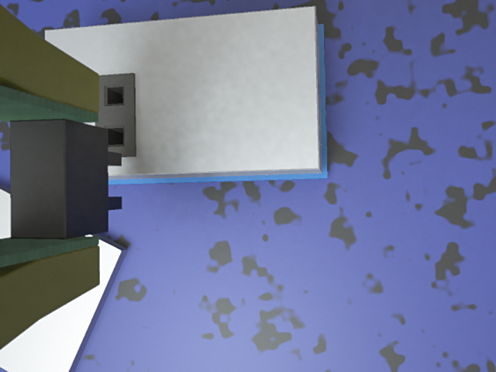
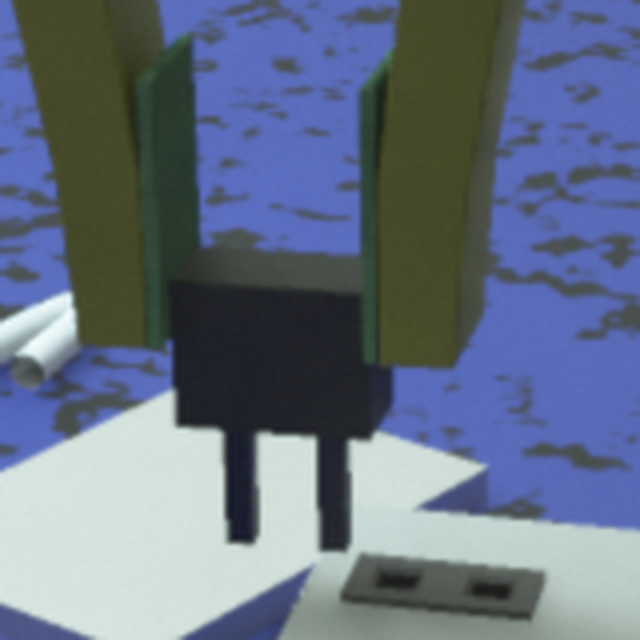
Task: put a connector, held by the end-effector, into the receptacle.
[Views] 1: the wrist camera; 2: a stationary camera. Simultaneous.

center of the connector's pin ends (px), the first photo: (115, 181)
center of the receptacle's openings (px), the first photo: (114, 115)
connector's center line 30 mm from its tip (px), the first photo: (55, 179)
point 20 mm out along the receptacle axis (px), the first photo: (79, 102)
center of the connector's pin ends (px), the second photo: (289, 542)
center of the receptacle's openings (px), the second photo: (443, 582)
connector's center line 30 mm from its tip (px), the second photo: (282, 320)
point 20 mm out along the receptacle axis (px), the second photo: (445, 437)
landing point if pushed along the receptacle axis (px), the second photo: (289, 575)
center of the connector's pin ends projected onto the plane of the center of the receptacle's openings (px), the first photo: (122, 181)
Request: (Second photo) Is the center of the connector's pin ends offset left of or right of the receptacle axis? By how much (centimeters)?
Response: left, 2.0 cm
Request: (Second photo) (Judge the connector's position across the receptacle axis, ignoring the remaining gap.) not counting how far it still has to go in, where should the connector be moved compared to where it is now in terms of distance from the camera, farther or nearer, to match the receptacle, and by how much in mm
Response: nearer, 2 mm
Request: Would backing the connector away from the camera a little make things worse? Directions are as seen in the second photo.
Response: Yes
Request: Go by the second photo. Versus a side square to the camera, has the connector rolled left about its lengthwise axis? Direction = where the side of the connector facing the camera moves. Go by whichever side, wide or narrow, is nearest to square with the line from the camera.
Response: yes
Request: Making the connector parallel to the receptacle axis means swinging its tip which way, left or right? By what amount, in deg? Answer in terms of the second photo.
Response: left, 1.4°
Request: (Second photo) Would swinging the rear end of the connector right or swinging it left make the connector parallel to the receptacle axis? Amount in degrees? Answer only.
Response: right, 1.4°
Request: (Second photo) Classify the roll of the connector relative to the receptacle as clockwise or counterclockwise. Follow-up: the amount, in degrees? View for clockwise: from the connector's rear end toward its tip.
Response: clockwise, 1.2°
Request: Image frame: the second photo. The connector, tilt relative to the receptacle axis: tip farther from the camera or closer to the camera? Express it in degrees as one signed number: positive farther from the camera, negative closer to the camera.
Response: -1.3
